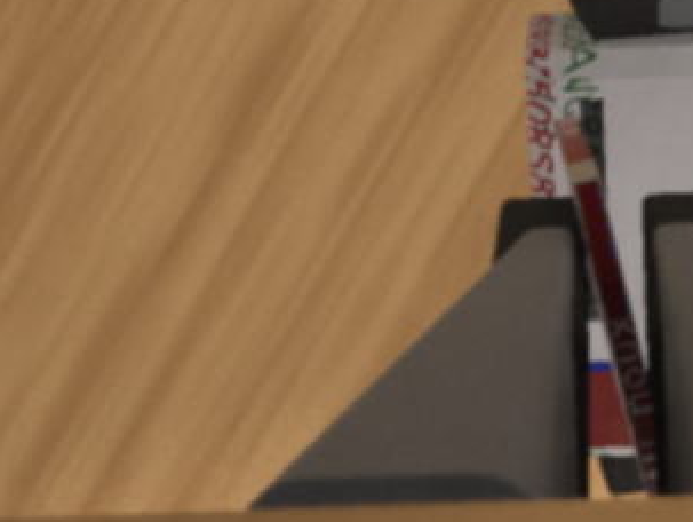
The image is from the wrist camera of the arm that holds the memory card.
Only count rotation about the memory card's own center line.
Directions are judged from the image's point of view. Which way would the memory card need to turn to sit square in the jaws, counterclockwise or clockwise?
clockwise
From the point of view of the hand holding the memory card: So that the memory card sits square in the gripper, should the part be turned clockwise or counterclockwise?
clockwise
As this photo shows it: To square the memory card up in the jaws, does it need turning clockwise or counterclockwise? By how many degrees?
11° clockwise
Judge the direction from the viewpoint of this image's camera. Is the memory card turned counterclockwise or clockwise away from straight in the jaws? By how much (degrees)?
11° counterclockwise
